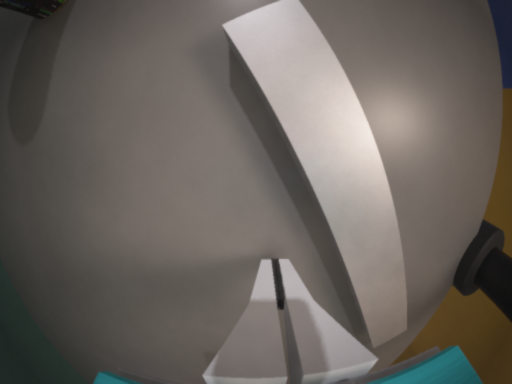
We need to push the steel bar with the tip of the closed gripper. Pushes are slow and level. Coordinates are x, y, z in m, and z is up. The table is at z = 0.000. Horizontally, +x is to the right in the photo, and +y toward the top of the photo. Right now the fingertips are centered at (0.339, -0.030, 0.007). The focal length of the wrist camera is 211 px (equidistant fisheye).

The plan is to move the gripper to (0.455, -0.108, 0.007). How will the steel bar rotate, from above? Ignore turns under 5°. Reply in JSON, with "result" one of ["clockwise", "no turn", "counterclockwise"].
{"result": "counterclockwise"}

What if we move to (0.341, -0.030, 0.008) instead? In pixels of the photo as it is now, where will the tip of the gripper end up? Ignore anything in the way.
(277, 264)

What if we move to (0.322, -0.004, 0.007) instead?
(246, 226)

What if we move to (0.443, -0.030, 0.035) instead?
(429, 271)

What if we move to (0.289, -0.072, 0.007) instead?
(204, 306)
